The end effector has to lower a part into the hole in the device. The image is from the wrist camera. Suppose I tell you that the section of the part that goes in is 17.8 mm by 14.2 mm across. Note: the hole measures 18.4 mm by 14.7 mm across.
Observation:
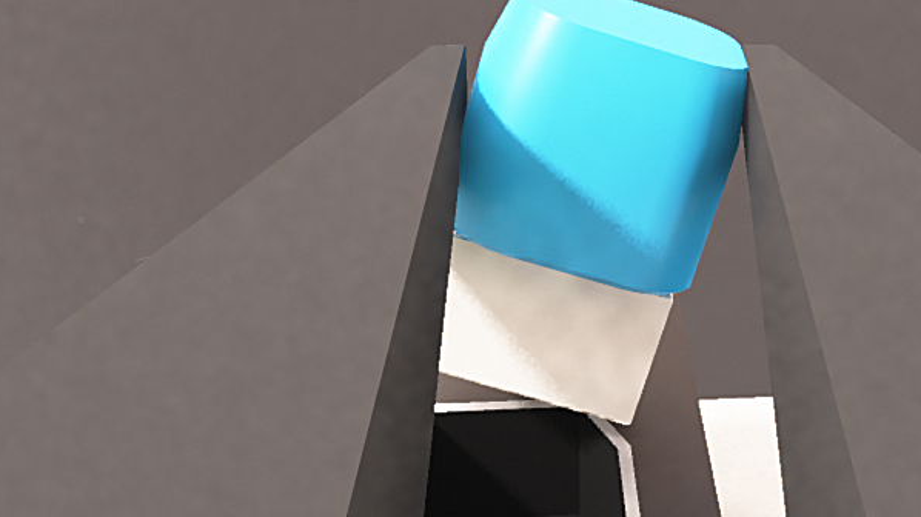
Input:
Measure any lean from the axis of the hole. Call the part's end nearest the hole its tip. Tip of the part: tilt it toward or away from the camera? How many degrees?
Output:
Away, 12°

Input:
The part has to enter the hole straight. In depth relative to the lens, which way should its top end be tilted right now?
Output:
Toward the lens

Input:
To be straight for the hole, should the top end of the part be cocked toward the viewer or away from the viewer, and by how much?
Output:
Toward the viewer, 12°

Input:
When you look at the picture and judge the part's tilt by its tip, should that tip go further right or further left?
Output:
The tip should go further right.

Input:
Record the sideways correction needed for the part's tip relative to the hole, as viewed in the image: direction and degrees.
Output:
Right, 18°

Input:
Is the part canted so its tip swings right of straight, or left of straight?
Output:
Left

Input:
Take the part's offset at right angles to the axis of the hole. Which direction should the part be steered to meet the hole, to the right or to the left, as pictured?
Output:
It should be steered to the left.

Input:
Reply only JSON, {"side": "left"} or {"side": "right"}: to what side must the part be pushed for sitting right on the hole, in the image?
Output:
{"side": "left"}

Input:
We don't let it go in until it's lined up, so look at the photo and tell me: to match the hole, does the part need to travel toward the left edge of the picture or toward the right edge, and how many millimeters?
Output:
Toward the left edge, 1.7 mm

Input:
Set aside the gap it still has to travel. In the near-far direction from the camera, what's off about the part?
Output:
It's too far from the camera.

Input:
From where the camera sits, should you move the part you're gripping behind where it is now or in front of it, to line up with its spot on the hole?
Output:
In front

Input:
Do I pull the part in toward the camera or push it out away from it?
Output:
Pull it in toward the camera, 7.9 mm.

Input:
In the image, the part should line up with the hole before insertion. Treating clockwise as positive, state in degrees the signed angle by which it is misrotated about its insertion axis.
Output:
+4°

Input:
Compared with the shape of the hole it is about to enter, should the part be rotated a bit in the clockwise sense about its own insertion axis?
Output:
No
